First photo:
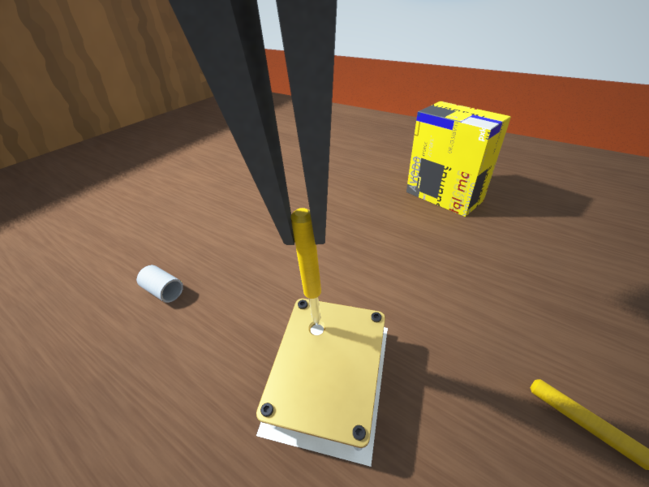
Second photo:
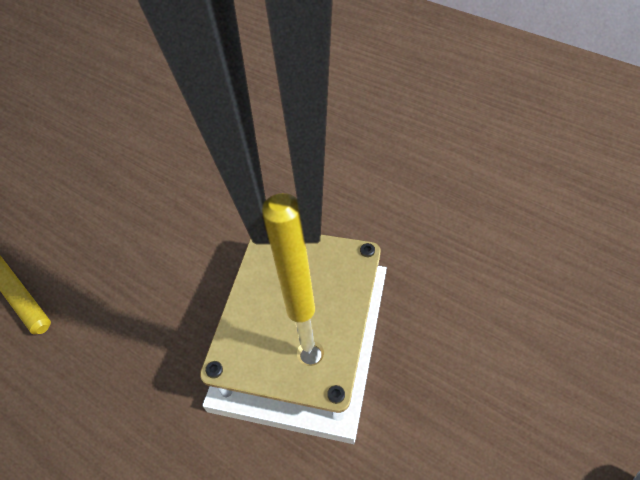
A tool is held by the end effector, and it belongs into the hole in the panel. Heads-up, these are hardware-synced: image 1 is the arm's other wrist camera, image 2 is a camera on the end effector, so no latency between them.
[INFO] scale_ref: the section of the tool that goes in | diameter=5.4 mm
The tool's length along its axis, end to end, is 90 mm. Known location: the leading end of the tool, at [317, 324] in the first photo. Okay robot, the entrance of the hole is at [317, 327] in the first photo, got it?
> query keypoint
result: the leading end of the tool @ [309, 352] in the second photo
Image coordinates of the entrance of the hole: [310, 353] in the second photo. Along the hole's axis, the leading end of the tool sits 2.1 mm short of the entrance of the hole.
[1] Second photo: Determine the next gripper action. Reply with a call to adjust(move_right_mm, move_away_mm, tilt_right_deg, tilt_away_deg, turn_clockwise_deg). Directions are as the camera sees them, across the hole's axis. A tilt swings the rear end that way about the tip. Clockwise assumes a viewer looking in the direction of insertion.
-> adjust(0.5, 0.7, 0, 0, 0)
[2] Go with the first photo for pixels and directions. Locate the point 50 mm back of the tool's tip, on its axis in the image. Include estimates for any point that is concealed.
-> [309, 273]
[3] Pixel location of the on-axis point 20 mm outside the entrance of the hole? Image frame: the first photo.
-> [314, 309]
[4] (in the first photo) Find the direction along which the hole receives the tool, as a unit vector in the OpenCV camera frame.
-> [0.06, 0.71, 0.71]
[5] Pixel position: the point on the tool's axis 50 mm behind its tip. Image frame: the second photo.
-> [296, 285]
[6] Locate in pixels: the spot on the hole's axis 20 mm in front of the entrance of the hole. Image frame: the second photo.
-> [305, 329]
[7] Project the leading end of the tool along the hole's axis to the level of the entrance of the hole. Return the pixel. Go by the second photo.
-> [309, 355]
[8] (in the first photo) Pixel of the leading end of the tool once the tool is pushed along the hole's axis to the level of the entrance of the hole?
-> [317, 326]
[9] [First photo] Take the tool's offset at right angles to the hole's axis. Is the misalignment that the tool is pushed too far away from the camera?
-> Yes
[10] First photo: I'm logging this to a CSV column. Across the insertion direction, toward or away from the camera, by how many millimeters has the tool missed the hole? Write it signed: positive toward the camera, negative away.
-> -0.8
